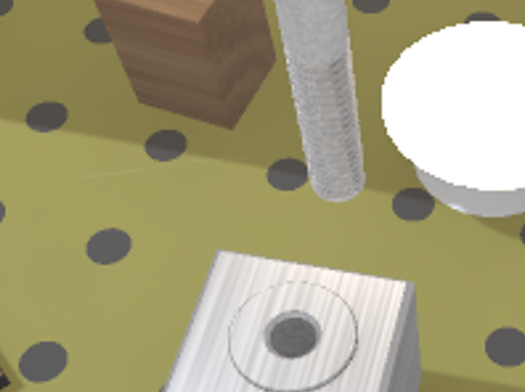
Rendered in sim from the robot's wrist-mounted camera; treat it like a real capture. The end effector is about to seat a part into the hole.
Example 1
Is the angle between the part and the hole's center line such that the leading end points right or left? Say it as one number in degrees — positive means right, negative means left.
-1
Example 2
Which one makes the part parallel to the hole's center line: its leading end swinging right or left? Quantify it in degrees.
right, 1°
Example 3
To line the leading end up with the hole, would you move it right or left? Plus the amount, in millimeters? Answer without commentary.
left, 13.3 mm
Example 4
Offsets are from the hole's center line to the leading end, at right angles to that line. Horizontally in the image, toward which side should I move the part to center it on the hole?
The left.
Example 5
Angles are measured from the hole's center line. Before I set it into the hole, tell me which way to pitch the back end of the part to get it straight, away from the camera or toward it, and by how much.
Away from the camera by 2°
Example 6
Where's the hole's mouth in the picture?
(292, 334)
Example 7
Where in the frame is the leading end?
(337, 181)
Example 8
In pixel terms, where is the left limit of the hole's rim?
(269, 339)
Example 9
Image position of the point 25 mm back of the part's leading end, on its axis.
(316, 40)
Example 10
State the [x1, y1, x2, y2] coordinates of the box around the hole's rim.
[269, 314, 315, 354]
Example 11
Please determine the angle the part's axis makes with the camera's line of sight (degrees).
40°
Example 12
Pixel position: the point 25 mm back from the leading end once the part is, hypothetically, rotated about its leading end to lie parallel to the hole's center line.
(311, 35)
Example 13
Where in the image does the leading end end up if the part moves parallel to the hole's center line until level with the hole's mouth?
(363, 319)
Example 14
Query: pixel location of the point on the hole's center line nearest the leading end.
(246, 198)
